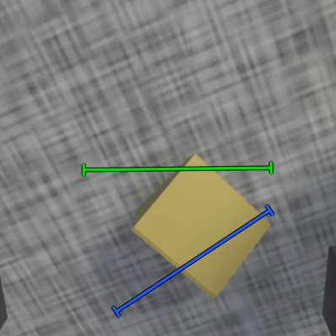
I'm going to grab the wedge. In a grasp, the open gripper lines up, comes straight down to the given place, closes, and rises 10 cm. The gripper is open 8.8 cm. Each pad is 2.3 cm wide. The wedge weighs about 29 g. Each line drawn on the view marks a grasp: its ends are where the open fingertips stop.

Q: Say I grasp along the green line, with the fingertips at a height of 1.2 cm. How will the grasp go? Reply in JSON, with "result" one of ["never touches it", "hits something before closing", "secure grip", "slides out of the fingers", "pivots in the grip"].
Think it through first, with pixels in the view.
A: Open fingertips: (83, 169) and (271, 167)
Way in: clear.
The fingers overlap it by 0.2 cm from their tips.
They meet a corner or a slope.
That's too steep for friction to hold.
Answer: {"result": "slides out of the fingers"}
